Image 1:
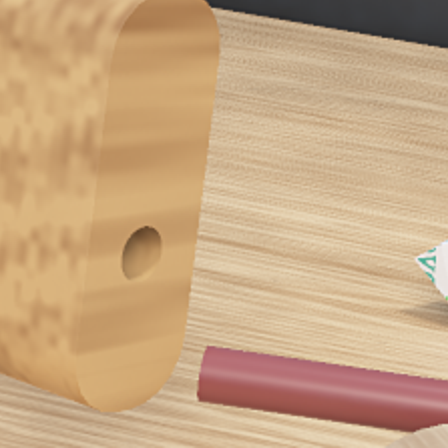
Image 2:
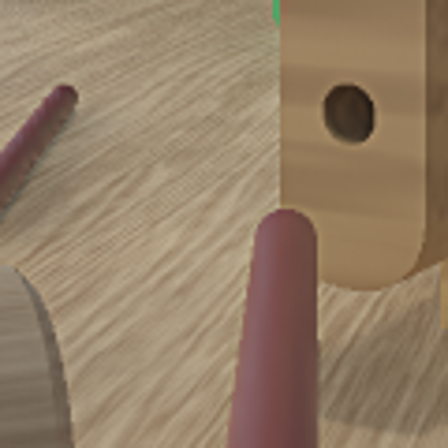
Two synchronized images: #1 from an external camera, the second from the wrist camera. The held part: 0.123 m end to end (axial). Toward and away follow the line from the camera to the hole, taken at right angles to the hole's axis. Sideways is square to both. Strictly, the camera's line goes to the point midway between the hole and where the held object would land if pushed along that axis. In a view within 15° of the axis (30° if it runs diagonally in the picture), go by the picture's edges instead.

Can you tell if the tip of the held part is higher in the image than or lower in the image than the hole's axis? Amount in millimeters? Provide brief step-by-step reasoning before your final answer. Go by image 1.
Tip at x=203, y=373, hole at x=141, y=254
Gap along the axis ≈ 12.8 mm
Pushed straight in, it lands at x=127, y=346
Its miss has a component of 92.0 px toward the bottom of the picture
Scale that way ≈ 8.19 px/mm
Offset = 92.0 / 8.19 = 11.2 mm
=> Lower, 11.2 mm
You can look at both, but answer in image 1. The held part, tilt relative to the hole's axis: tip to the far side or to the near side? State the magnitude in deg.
Near side, 30°
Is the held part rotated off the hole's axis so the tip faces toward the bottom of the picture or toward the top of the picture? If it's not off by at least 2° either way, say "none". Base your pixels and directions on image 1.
Down
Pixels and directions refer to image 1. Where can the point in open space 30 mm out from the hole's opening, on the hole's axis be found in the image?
x=327, y=314
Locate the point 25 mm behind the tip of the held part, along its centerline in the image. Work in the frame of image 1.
x=408, y=403
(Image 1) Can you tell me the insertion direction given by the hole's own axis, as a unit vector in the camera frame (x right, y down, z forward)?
[-0.81, -0.17, 0.56]
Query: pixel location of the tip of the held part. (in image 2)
x=285, y=240
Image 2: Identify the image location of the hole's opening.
x=348, y=114
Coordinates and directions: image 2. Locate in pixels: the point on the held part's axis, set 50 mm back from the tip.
x=275, y=395
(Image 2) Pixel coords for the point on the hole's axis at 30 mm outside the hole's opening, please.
x=197, y=160
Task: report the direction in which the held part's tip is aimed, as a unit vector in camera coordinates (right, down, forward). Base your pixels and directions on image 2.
[0.00, 0.00, 1.00]
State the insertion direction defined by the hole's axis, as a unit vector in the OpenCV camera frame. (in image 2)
[0.52, 0.00, 0.85]
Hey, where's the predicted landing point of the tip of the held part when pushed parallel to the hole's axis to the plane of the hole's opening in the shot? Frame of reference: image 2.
x=345, y=216
